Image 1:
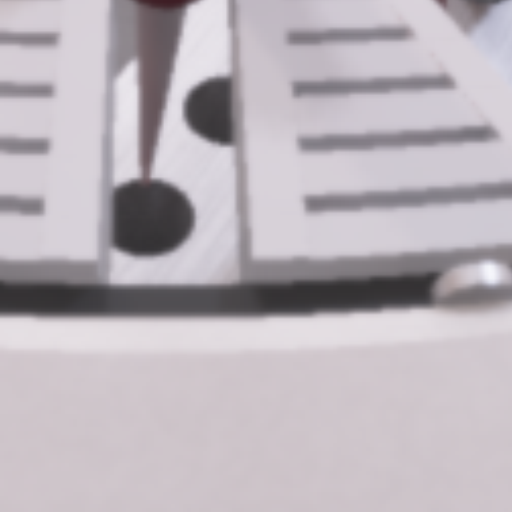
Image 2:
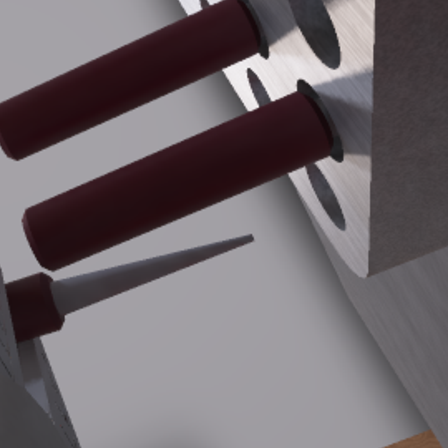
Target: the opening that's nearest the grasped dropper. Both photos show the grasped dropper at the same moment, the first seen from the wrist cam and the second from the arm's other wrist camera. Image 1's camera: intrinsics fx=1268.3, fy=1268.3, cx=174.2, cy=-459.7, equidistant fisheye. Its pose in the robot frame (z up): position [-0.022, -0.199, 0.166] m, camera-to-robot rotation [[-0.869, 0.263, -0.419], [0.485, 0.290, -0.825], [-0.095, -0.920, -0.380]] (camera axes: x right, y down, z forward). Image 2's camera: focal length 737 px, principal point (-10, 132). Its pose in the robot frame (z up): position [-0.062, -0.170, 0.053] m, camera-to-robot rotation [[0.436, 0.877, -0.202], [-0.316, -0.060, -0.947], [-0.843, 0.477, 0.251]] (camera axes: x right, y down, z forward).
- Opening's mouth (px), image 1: (145, 216)
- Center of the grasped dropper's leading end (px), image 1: (144, 182)
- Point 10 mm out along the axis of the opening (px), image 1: (145, 169)
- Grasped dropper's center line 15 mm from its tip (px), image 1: (153, 92)
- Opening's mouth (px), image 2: (324, 194)
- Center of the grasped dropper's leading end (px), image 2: (253, 237)
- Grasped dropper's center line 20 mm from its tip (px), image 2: (122, 278)
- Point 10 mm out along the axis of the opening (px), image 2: (259, 220)
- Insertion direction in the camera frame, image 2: [0.90, -0.41, -0.15]
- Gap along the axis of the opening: 12.2 mm
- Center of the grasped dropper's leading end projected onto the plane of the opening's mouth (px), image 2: (334, 204)
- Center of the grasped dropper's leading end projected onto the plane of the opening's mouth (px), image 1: (144, 239)
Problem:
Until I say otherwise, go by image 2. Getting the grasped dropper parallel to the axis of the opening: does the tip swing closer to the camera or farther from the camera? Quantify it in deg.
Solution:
1.2 degrees farther
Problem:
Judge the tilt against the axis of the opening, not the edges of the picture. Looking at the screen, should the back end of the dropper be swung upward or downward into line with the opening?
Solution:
downward
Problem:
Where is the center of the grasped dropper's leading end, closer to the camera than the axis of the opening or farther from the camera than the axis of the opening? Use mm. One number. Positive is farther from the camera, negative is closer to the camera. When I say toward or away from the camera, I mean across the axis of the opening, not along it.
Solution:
-2.7
